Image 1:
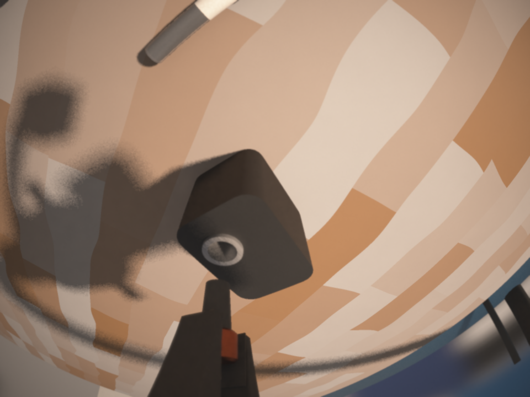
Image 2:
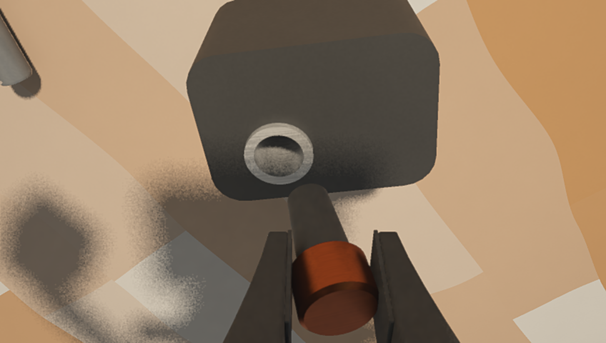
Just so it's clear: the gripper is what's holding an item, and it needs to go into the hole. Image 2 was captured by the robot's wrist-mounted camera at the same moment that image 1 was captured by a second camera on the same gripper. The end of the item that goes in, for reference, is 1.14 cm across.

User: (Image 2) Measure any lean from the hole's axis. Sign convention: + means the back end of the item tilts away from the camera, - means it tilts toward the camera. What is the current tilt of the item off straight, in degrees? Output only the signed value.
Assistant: +3.6
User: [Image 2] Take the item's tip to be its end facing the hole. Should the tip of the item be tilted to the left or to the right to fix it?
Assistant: The tip should be tilted to the right.
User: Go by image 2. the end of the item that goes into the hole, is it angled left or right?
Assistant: left
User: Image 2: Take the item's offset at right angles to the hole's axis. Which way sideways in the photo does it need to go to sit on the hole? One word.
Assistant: left
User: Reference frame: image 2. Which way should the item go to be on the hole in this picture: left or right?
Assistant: left
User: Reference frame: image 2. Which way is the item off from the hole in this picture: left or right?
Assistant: right
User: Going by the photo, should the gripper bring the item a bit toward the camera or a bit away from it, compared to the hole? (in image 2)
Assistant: A bit toward the camera, 5.1 mm.
